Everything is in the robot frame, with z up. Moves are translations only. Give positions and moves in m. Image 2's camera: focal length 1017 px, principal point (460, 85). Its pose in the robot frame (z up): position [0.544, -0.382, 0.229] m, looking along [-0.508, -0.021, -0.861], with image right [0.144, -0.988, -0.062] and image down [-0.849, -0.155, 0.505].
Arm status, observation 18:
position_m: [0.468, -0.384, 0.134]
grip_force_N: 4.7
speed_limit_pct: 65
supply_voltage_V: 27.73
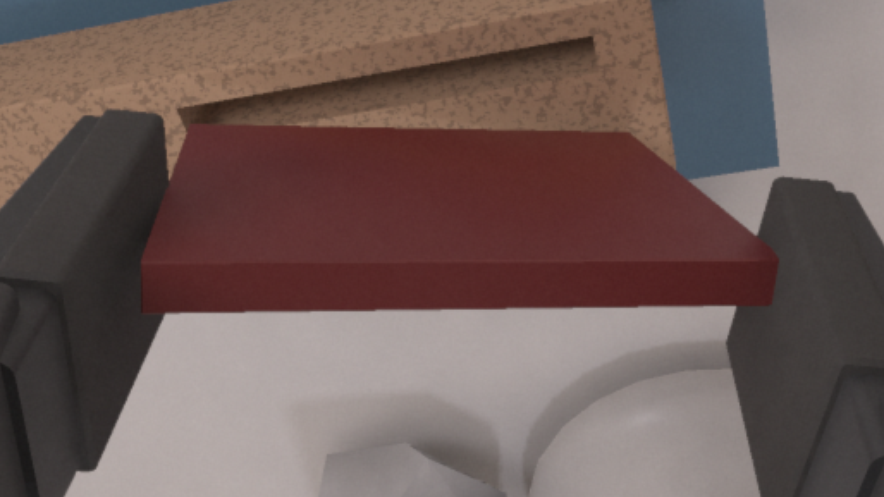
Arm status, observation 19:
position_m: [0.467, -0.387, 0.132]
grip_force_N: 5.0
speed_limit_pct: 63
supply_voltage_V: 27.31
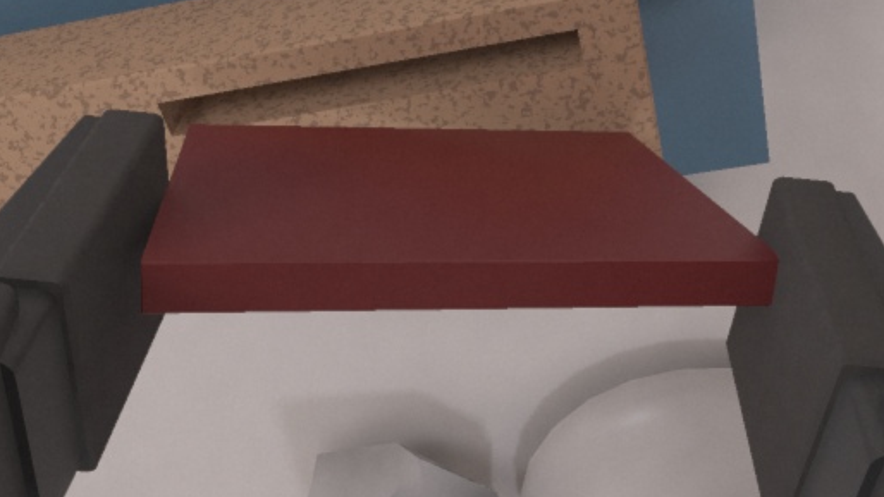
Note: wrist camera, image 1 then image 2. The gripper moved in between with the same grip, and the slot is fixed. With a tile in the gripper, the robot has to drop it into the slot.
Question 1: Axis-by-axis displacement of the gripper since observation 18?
[-0.001, -0.003, -0.002]
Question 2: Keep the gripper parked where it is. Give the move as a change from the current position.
[0.000, 0.000, 0.000]
